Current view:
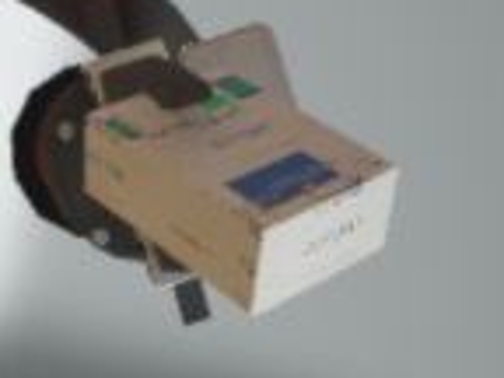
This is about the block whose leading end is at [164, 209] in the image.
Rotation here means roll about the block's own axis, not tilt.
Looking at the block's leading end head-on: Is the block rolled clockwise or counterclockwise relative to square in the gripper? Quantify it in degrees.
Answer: clockwise, 32 degrees
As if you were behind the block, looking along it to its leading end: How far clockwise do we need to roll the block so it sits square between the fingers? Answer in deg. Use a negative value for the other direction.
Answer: 32
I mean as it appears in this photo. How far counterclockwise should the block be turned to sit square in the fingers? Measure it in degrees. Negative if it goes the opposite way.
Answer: 32
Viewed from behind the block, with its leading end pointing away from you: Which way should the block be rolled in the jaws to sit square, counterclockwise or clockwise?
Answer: clockwise
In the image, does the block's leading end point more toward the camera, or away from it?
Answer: toward
